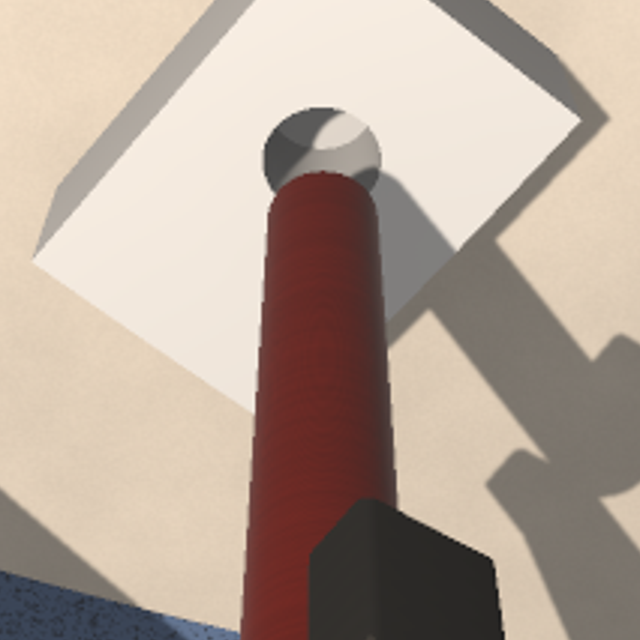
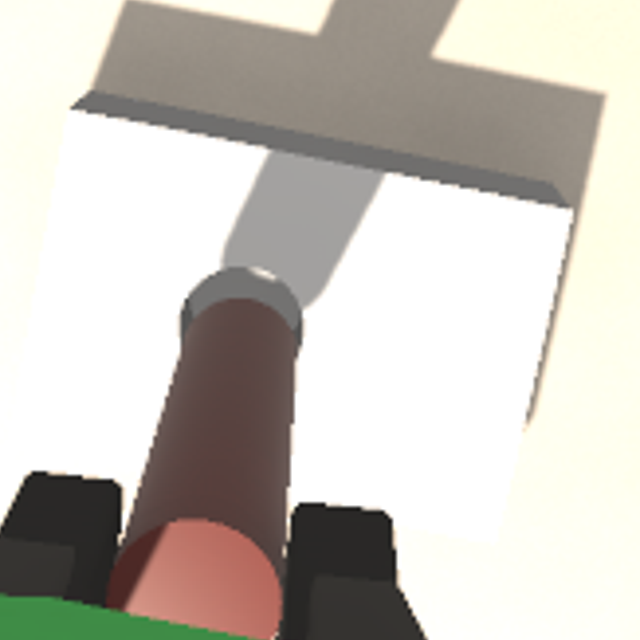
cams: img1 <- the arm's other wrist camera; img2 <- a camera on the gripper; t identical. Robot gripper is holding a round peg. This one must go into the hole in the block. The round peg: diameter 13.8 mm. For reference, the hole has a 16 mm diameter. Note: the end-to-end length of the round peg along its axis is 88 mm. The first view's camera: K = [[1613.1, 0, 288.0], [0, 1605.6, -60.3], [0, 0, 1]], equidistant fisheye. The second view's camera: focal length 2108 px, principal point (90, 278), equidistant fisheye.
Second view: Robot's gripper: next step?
It's lined up and straight, so guide it straight in.
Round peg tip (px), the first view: (322, 220)
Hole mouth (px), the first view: (321, 161)
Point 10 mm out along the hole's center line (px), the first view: (321, 194)
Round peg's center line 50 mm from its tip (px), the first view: (323, 450)
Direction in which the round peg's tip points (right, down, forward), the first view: [0.02, -0.29, 0.96]
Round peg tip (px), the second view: (239, 354)
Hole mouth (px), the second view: (241, 328)
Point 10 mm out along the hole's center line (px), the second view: (237, 346)
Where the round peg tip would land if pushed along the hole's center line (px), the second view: (244, 325)
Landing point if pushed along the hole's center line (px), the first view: (322, 165)
